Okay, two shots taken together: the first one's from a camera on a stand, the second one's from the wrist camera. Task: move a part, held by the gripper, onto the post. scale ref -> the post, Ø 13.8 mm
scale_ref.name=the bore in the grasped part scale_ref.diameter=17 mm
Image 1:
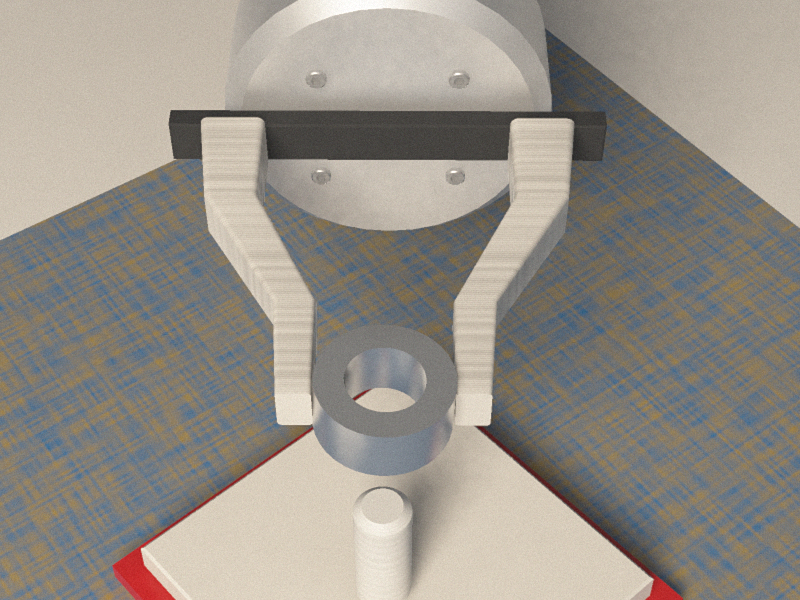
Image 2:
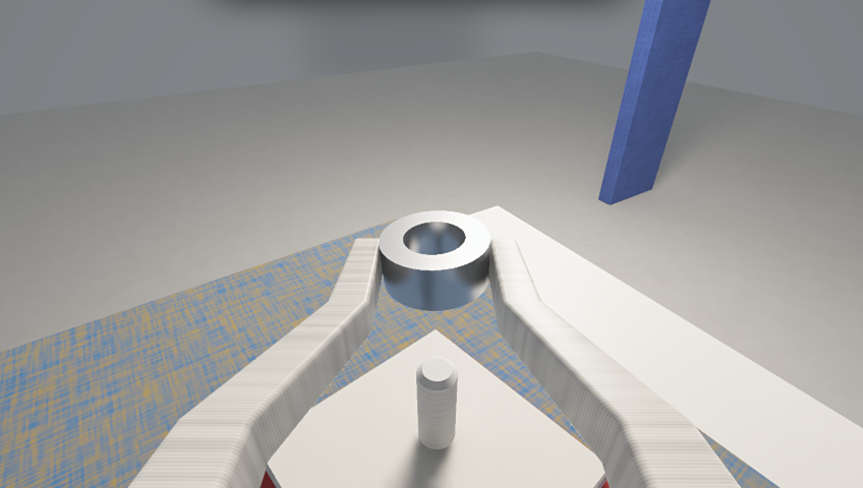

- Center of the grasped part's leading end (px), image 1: (382, 419)
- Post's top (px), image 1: (382, 506)
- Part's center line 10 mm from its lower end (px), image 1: (384, 389)
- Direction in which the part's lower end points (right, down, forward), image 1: [-0.05, 0.67, 0.74]
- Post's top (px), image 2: (437, 369)
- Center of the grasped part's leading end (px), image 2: (436, 276)
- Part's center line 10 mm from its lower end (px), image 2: (434, 247)
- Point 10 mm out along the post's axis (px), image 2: (437, 347)
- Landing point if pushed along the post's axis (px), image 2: (435, 363)
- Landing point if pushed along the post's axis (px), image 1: (383, 515)

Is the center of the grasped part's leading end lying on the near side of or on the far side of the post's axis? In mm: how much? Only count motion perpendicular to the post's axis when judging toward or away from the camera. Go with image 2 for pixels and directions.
2.4 mm to the far side

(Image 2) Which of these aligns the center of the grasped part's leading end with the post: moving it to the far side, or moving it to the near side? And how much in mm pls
2.4 mm to the near side

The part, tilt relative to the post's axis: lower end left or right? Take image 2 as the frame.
Right

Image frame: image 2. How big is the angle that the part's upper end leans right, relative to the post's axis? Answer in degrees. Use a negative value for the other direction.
-2.6
